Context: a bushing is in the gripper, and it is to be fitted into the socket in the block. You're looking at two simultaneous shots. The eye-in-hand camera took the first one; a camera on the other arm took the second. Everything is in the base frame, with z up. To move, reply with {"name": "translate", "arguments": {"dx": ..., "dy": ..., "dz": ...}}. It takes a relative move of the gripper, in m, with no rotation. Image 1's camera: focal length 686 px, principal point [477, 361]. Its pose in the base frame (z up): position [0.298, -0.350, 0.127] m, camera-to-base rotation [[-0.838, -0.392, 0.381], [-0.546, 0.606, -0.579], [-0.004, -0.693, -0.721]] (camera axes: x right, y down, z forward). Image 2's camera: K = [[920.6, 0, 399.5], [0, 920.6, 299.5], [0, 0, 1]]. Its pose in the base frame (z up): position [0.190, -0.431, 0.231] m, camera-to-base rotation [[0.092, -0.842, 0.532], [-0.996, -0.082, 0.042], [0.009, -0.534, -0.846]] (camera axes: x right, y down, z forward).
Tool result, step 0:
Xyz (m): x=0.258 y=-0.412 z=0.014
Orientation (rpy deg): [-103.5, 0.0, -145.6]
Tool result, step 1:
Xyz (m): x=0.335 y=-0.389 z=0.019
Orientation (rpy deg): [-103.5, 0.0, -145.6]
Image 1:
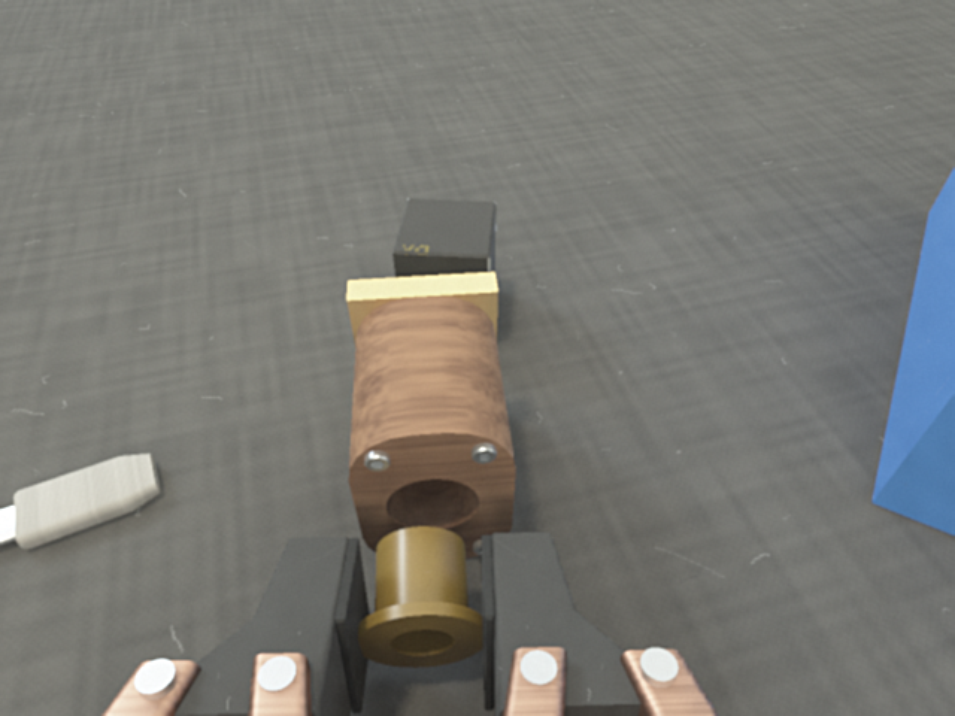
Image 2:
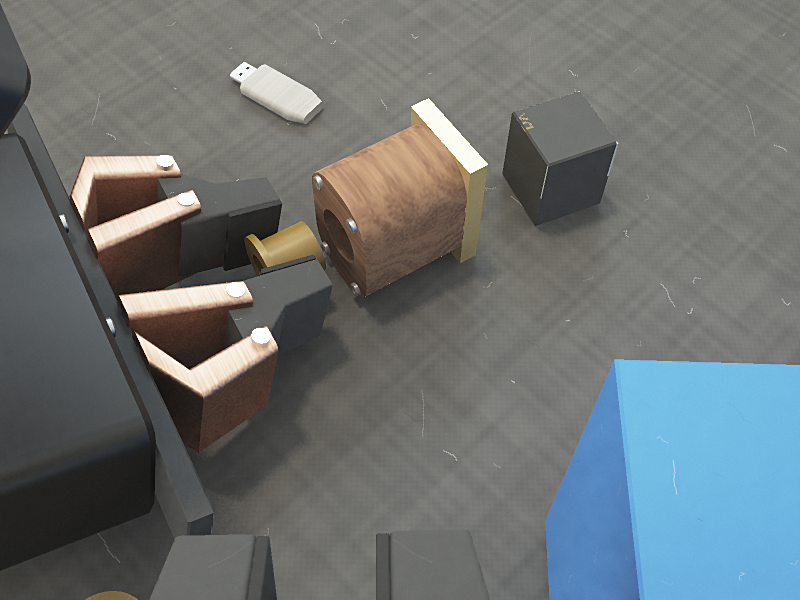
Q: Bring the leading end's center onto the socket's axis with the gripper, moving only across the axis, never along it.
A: {"name": "translate", "arguments": {"dx": -0.002, "dy": -0.002, "dz": 0.002}}

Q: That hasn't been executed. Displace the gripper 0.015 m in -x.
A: {"name": "translate", "arguments": {"dx": -0.015, "dy": 0.000, "dz": 0.000}}
